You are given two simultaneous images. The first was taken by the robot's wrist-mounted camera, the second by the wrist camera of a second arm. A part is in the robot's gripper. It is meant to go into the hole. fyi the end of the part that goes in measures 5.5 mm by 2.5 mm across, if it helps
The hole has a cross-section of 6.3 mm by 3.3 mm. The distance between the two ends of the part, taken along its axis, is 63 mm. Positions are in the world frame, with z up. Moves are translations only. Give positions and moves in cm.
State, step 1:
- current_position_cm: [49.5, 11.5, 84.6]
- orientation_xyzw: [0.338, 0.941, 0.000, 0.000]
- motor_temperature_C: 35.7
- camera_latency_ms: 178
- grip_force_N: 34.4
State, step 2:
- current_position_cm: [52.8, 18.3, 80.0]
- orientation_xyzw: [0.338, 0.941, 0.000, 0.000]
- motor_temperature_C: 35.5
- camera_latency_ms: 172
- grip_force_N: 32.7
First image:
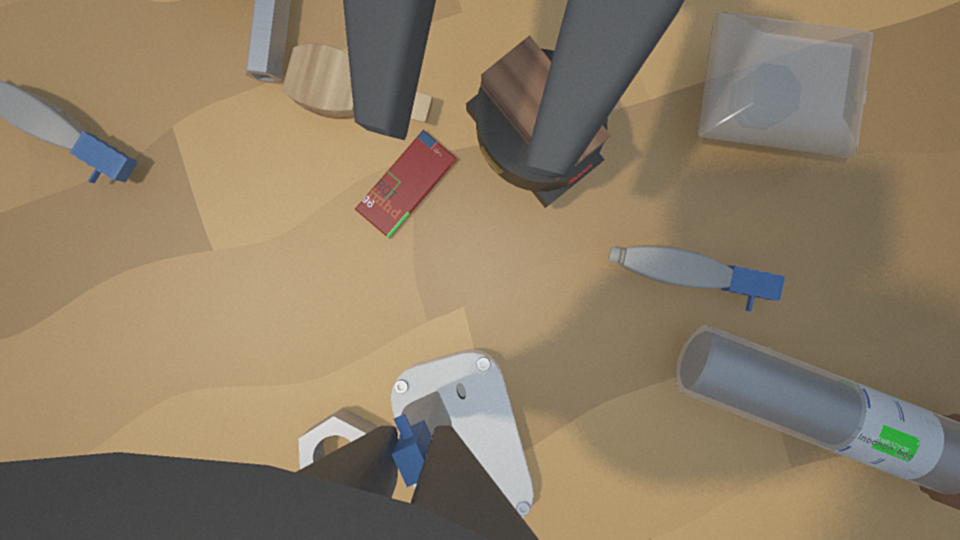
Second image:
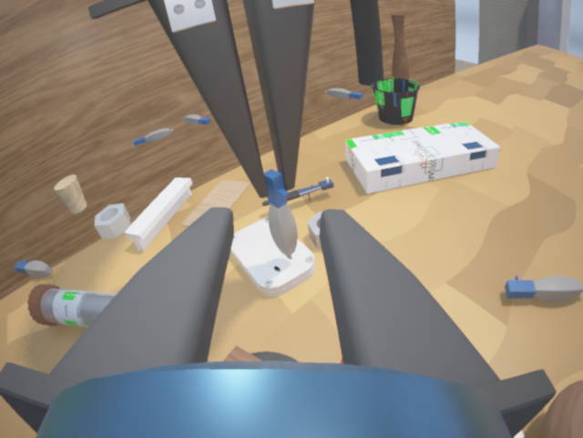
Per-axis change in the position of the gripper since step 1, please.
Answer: [3.3, 6.8, -4.6]
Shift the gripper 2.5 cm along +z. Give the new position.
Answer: [52.8, 18.3, 82.5]
